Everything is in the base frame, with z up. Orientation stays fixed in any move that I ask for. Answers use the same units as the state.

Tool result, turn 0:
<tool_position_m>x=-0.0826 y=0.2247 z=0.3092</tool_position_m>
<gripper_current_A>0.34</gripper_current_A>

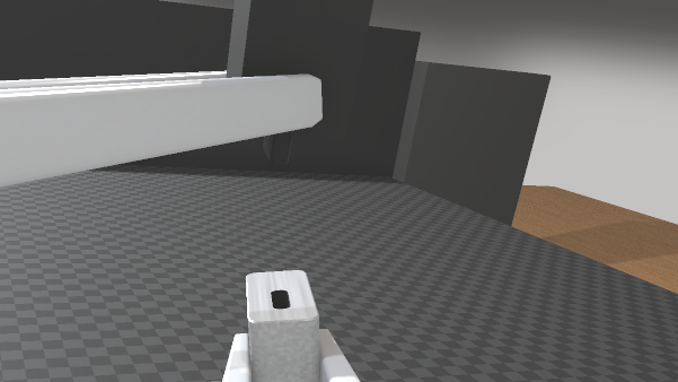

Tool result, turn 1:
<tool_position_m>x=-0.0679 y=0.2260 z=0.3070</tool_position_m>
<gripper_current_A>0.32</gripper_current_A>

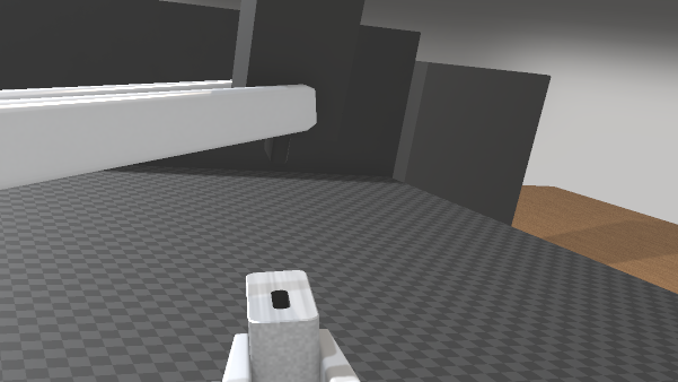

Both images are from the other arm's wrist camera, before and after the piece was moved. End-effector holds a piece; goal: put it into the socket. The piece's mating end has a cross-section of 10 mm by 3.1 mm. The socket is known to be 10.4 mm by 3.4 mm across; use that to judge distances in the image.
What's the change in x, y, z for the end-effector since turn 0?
x=0.0147 y=0.0013 z=-0.0022
